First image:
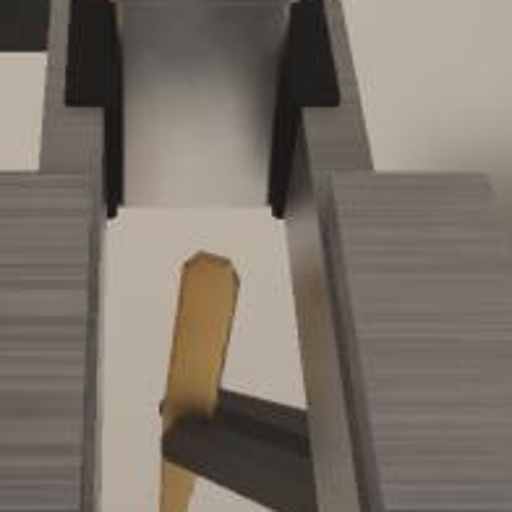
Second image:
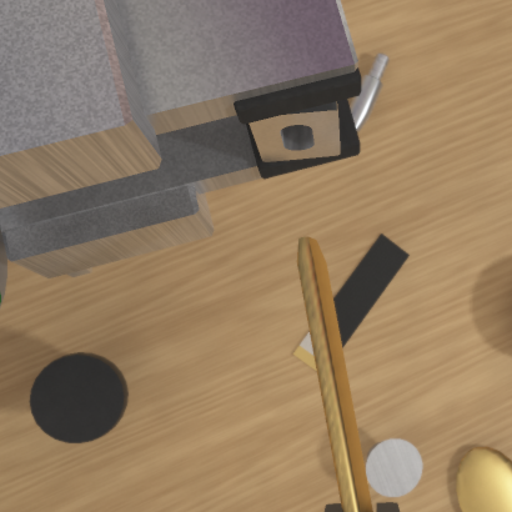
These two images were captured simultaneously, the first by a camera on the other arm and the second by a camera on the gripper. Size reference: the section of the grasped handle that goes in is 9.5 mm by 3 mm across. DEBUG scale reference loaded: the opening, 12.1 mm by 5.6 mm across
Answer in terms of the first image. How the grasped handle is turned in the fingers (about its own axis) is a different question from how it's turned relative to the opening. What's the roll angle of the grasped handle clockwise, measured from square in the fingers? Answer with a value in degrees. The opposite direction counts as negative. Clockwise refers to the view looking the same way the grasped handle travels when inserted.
-16
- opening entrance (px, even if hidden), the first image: (192, 169)
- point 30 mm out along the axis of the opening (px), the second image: (314, 302)
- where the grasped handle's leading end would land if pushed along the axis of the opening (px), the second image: (296, 129)
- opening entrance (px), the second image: (297, 138)
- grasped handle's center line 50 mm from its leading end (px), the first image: (186, 423)
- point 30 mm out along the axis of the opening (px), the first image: (186, 302)

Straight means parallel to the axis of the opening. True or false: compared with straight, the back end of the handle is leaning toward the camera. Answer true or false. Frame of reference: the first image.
false

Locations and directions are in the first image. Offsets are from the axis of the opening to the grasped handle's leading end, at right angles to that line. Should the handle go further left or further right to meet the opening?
left

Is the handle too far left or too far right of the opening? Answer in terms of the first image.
right
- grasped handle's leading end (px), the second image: (307, 239)
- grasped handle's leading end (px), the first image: (213, 259)
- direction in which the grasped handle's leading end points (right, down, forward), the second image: [-0.19, -0.98, 0.09]
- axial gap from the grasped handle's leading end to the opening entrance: 19.7 mm

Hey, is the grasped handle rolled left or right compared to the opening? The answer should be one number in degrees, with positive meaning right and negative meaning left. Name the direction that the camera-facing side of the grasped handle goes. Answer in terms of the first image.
-16
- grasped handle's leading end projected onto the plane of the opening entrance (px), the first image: (219, 168)
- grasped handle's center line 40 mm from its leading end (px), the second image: (351, 474)
